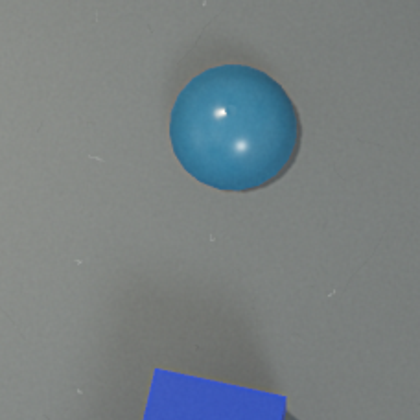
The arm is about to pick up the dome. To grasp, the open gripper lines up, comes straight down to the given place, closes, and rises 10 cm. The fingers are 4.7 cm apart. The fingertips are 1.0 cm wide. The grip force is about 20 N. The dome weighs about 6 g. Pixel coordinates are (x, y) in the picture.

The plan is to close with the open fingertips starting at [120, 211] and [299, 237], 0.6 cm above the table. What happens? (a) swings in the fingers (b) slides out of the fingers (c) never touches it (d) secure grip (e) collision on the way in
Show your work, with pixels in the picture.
Way in: clear.
Between the pads: nothing. They close 0.7 cm to the side of it.
Answer: c
